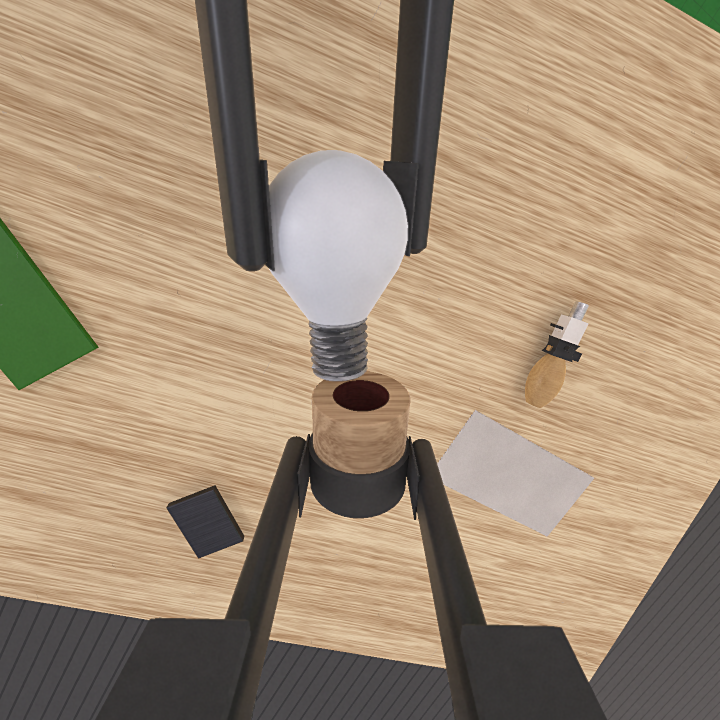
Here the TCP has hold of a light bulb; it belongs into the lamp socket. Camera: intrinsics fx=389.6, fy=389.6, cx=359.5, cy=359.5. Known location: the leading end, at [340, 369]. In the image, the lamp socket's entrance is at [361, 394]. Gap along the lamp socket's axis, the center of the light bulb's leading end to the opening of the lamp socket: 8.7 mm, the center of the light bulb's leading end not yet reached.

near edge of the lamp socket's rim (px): [361, 411]
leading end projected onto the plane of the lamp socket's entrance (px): [340, 394]
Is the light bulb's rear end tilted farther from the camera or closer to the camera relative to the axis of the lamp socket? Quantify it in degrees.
4° farther
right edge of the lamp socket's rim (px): [389, 395]
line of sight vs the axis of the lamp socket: 57°
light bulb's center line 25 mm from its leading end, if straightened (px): [340, 288]
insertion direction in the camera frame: [-0.03, 0.88, 0.47]
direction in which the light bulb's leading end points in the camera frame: [0.02, 0.91, 0.41]
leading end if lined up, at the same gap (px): [362, 370]
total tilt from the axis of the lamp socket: 5°
